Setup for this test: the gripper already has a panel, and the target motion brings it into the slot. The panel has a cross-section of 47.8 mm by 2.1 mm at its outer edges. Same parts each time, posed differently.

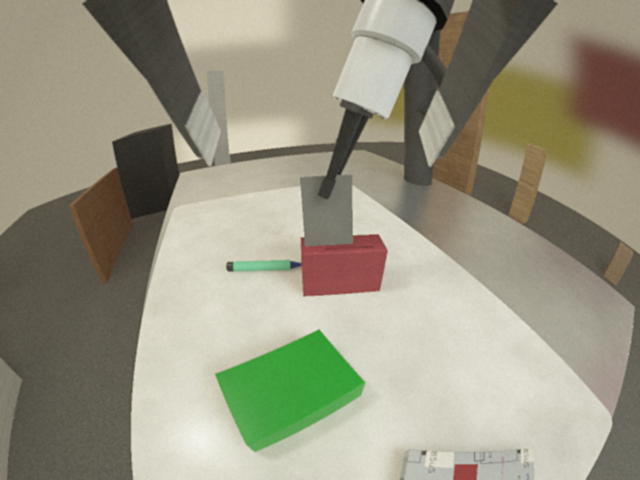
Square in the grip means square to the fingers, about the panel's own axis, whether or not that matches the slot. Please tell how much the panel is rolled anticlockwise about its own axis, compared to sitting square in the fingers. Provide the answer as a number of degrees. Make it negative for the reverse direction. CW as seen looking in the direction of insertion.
23
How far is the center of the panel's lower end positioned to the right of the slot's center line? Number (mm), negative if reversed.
-20.8
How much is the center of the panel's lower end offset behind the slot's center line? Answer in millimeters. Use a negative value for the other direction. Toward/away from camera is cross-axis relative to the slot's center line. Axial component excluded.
0.9
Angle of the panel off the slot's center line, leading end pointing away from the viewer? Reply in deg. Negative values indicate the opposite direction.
-9
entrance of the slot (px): (349, 247)
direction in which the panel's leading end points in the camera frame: [0.05, 0.92, 0.39]

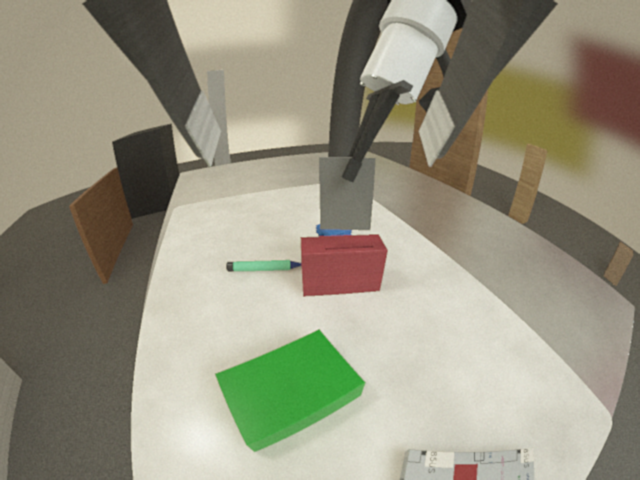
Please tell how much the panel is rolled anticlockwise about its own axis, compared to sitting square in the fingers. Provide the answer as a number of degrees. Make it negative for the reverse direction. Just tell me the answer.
-11
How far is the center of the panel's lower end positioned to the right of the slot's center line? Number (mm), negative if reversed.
-5.5
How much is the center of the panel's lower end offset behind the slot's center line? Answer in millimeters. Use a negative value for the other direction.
-1.3
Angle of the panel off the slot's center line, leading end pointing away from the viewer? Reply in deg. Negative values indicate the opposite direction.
-1
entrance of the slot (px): (349, 247)
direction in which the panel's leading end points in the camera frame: [0.02, 0.86, 0.50]

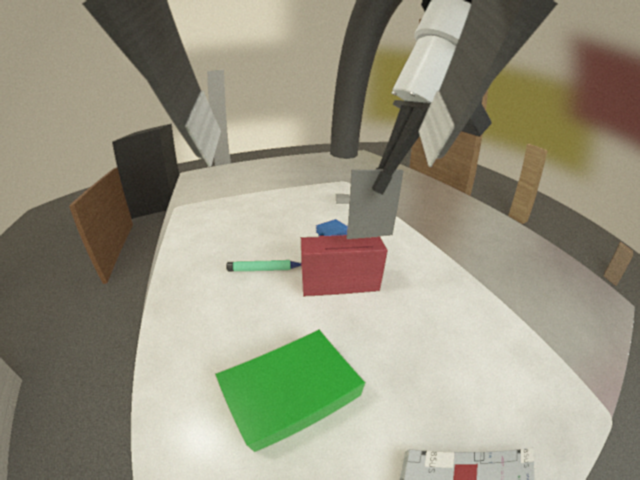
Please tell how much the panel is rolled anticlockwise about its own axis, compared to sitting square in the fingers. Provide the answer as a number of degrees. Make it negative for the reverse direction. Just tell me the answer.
0
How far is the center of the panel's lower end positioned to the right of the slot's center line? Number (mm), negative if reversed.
19.2
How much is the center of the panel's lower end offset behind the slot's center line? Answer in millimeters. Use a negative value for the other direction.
5.5
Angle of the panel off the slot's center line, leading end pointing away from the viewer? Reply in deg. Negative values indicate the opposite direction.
2
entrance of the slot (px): (349, 247)
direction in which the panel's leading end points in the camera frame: [-0.01, 0.83, 0.56]

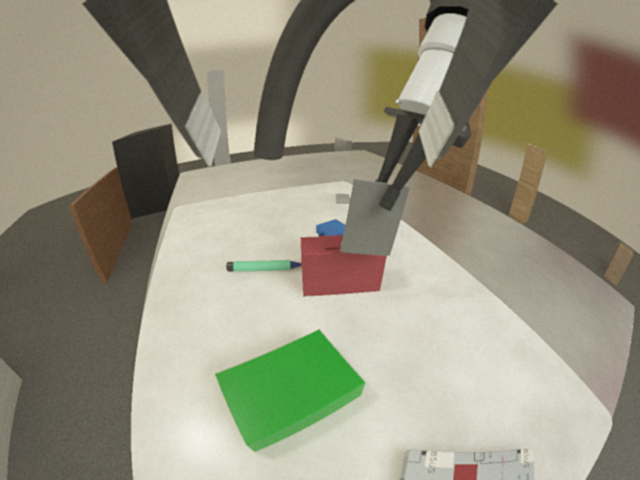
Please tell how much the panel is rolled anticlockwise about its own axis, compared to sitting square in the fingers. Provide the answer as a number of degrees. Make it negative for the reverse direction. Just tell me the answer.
-30
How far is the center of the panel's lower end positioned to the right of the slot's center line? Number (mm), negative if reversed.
15.9
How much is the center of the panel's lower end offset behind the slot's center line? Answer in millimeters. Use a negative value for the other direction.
-15.9
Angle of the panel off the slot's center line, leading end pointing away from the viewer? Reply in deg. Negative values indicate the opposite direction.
-2
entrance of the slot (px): (349, 247)
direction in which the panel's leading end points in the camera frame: [-0.12, 0.85, 0.51]
